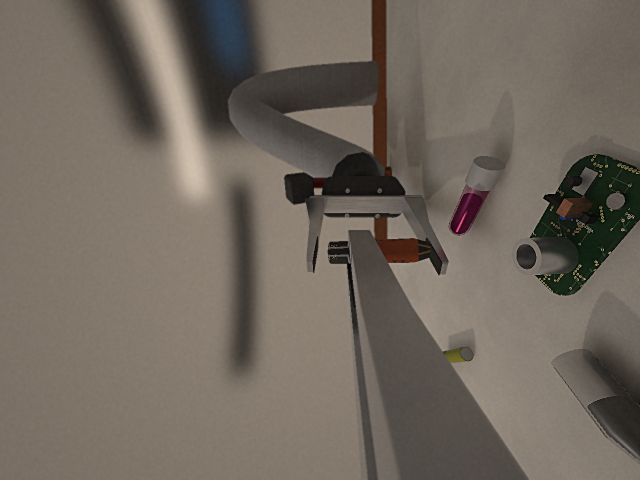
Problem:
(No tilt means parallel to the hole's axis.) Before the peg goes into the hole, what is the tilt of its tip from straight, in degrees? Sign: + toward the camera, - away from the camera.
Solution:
+17°
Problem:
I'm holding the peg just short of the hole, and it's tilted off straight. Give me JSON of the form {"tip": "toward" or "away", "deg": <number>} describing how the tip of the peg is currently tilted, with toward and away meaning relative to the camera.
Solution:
{"tip": "toward", "deg": 17}
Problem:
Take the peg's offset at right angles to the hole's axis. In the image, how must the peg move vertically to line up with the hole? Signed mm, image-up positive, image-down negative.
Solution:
-5.0 mm
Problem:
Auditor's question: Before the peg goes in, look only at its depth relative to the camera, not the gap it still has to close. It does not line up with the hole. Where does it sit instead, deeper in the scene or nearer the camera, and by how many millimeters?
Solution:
Nearer the camera, 2.3 mm
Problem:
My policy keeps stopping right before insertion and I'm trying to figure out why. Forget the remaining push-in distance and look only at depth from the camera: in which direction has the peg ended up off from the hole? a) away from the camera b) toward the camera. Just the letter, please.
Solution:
b
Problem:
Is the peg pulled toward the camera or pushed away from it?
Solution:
pulled
